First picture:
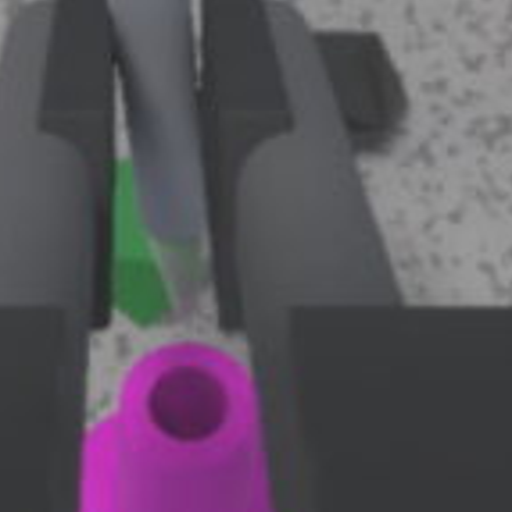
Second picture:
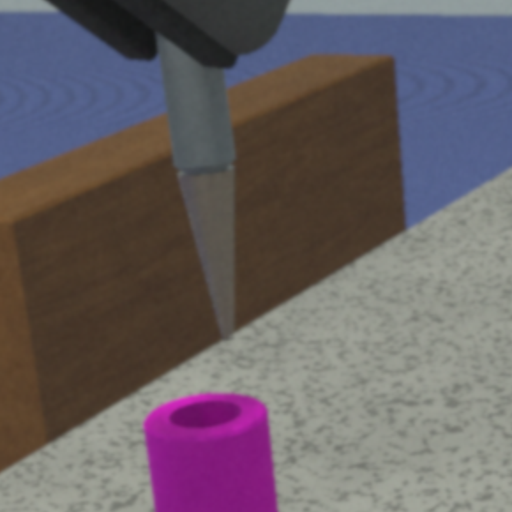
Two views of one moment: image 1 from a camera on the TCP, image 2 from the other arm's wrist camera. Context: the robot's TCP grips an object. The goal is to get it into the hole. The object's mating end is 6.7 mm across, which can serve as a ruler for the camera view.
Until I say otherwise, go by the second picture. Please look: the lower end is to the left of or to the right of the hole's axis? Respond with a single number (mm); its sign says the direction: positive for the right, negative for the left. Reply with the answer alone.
4

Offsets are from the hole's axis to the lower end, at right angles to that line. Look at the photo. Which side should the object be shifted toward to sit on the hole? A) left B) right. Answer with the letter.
A

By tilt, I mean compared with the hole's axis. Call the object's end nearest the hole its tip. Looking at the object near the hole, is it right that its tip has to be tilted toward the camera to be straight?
No
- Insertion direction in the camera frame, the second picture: [0.09, 0.92, 0.39]
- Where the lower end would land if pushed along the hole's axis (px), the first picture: (187, 360)
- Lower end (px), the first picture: (188, 325)
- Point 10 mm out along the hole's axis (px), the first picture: (190, 359)
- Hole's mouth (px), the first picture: (188, 403)
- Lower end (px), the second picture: (228, 339)
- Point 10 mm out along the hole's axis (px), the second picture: (196, 336)

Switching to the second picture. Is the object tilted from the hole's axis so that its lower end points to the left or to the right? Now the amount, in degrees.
Right, 1 deg

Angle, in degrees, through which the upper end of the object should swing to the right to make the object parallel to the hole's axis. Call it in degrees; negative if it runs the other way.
1
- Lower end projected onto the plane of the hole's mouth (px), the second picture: (235, 400)
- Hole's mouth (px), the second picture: (205, 414)

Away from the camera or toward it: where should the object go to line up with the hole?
Toward it

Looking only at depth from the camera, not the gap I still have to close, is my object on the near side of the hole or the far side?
It's on the far side.
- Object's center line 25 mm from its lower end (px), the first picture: (172, 191)
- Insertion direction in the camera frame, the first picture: [0.00, 0.65, 0.76]
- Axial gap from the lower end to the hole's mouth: 8 mm

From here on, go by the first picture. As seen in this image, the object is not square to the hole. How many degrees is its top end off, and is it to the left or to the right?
5 degrees, to the left

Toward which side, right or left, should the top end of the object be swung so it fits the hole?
right

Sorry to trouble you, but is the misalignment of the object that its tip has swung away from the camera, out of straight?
No
